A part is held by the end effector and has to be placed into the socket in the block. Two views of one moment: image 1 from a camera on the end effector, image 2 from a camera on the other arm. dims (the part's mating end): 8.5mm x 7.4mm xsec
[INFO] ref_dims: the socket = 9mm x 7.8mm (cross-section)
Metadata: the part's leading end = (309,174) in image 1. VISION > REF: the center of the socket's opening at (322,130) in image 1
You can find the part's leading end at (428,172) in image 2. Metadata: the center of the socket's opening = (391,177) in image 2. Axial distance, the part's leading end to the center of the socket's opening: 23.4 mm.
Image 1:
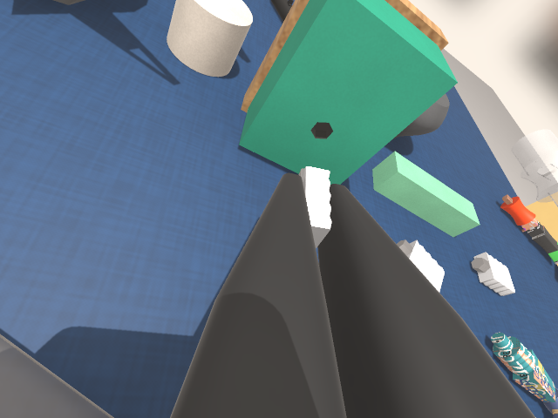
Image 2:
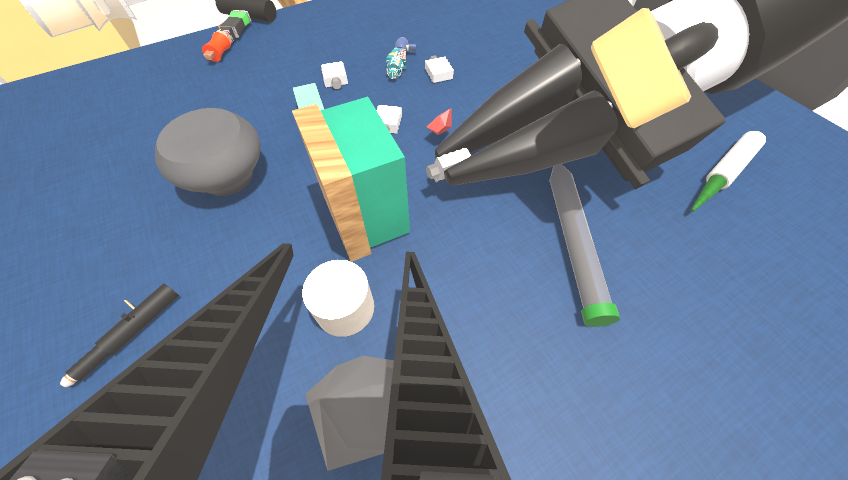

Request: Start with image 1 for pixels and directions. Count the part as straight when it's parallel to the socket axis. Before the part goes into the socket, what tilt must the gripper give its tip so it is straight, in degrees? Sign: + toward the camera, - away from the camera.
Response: -4°

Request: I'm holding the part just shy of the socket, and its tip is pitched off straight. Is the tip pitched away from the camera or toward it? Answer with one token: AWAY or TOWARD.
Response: TOWARD

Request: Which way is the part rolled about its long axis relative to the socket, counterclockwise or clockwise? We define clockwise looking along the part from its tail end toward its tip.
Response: Counterclockwise

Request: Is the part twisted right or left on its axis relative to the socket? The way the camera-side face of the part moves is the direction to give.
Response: Left

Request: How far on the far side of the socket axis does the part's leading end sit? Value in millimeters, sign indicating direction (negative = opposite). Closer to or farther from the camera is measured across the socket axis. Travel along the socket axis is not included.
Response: 0.8

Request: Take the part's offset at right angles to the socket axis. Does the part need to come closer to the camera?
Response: Yes.
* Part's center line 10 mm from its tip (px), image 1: (309,197)
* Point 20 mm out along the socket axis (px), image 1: (322,165)
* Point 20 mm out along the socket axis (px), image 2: (421,167)
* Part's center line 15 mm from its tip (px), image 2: (449,165)
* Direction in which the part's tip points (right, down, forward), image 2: [-0.88, 0.37, -0.29]
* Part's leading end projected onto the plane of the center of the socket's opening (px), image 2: (394,185)
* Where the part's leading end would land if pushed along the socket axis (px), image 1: (310,132)
